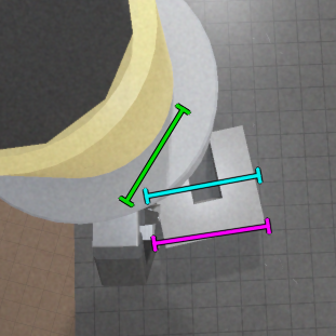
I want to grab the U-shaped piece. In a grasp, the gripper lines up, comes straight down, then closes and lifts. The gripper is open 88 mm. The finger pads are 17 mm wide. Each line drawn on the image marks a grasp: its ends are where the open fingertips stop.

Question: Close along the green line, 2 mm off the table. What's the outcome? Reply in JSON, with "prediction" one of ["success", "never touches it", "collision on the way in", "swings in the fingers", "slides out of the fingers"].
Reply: {"prediction": "slides out of the fingers"}
